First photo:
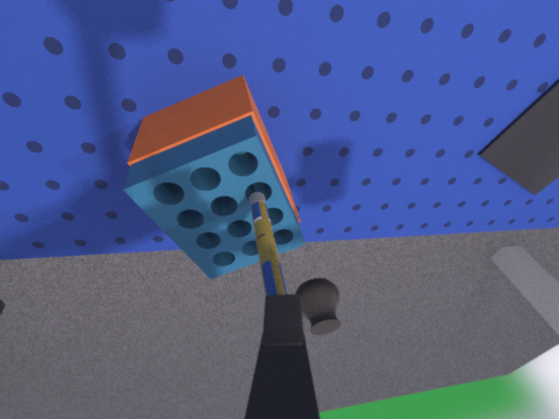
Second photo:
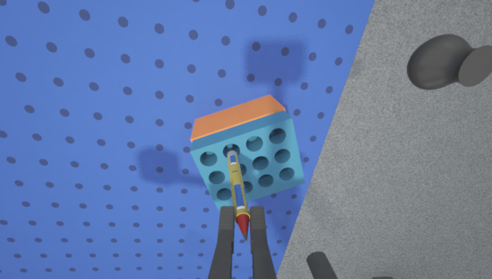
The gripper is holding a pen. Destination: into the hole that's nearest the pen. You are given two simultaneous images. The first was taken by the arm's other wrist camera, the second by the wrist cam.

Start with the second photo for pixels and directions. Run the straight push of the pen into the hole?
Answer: Yes. It's lined up and straight, so slide it straight in.
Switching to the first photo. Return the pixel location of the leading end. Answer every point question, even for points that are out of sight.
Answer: x=256, y=197
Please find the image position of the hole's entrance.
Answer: x=258, y=192
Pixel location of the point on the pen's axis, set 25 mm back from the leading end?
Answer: x=262, y=225
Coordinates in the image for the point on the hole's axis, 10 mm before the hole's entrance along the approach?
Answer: x=260, y=203
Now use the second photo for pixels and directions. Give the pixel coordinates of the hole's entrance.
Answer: x=231, y=151
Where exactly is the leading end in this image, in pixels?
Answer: x=232, y=154
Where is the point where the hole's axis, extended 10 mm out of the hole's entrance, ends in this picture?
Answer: x=232, y=156
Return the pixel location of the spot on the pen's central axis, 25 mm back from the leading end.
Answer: x=234, y=168
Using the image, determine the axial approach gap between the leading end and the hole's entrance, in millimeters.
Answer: 3.5
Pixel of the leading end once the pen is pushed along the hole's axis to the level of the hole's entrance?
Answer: x=231, y=152
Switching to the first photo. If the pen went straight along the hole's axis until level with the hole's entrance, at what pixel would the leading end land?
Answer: x=256, y=193
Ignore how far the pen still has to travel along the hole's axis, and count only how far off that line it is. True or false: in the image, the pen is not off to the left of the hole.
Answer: False
